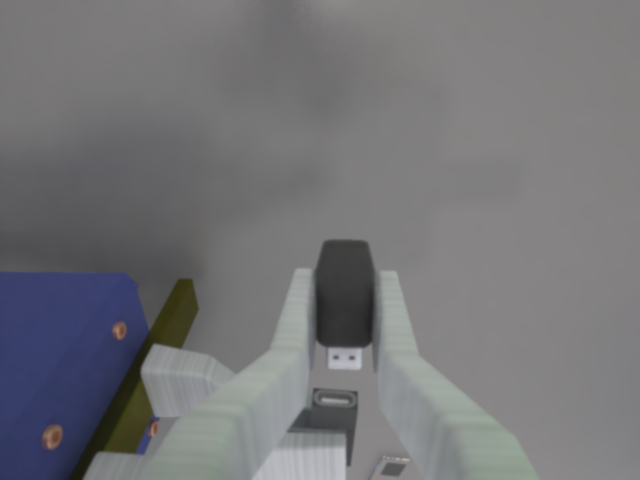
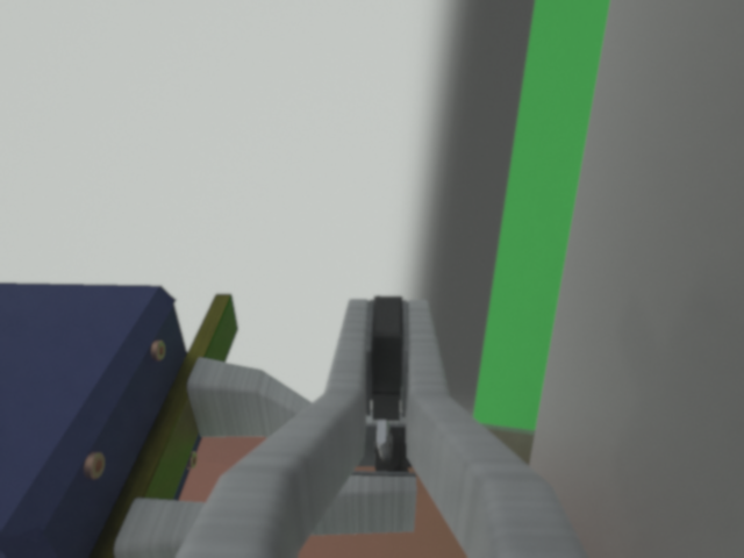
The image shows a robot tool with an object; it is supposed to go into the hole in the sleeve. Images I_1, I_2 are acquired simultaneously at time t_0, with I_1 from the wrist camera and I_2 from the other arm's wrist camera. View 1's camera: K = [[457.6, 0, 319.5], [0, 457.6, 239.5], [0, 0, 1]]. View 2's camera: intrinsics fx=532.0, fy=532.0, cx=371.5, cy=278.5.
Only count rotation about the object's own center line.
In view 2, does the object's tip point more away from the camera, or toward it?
Toward
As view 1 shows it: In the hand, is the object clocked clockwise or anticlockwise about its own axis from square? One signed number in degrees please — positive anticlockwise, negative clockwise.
0.3
